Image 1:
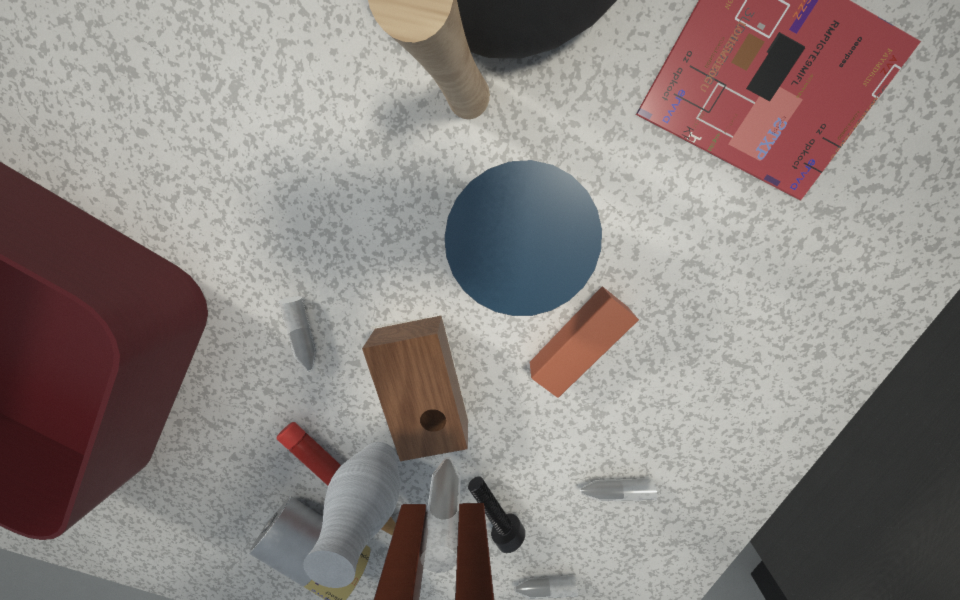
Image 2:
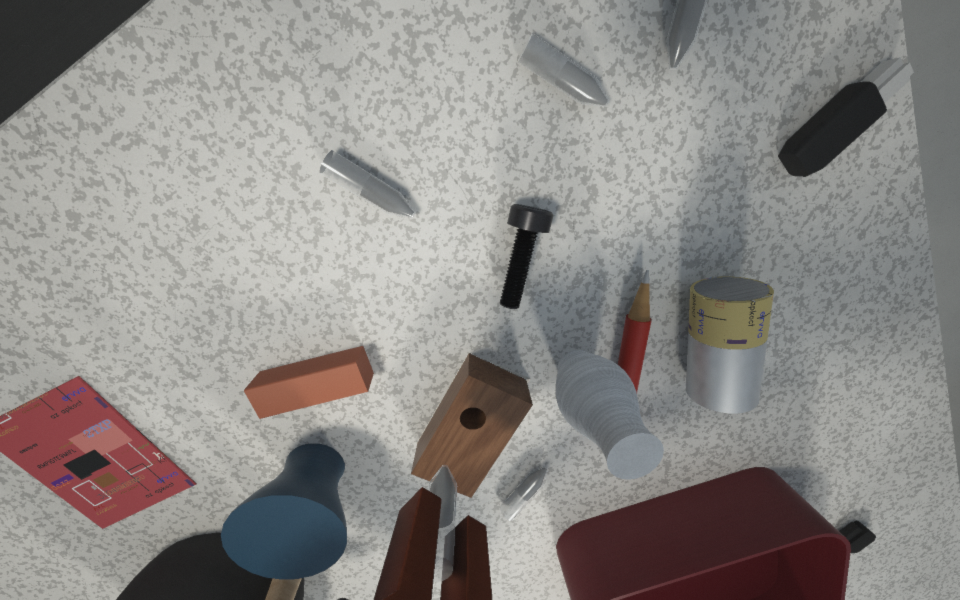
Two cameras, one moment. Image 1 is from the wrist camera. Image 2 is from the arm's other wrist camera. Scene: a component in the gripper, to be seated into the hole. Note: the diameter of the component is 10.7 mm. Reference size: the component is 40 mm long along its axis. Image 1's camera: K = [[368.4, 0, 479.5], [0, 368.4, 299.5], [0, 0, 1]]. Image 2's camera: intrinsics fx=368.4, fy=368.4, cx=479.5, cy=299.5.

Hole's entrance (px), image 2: (472, 418)
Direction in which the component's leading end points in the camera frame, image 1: [-0.02, -0.31, 0.95]
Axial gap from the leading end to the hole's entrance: 32.8 mm
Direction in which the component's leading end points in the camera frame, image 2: [-0.02, -0.31, 0.95]
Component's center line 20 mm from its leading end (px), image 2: (440, 510)
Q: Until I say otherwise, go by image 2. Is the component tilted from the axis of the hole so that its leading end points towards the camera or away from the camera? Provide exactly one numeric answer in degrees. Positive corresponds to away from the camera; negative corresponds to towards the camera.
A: 0
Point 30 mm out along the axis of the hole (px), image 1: (425, 466)
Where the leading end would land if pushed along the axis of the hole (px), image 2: (449, 416)
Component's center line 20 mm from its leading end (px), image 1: (444, 502)
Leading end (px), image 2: (444, 467)
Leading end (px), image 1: (447, 459)
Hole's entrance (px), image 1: (433, 420)
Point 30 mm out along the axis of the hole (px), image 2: (472, 464)
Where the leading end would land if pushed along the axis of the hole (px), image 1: (452, 409)
